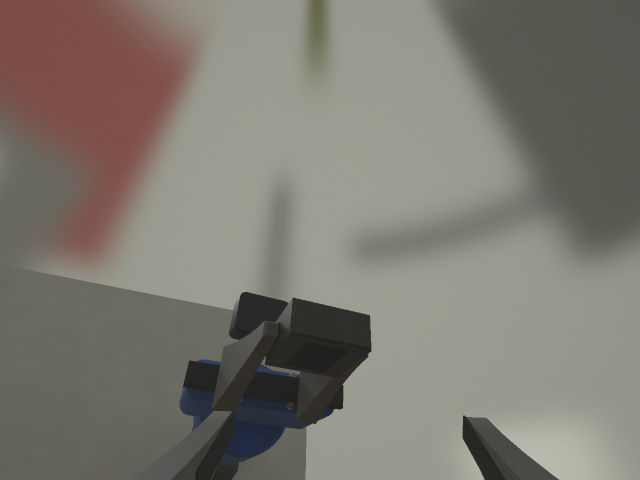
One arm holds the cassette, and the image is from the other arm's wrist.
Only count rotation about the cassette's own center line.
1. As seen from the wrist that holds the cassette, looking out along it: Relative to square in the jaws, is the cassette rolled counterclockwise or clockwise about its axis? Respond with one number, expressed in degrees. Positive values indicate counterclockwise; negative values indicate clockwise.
0.5
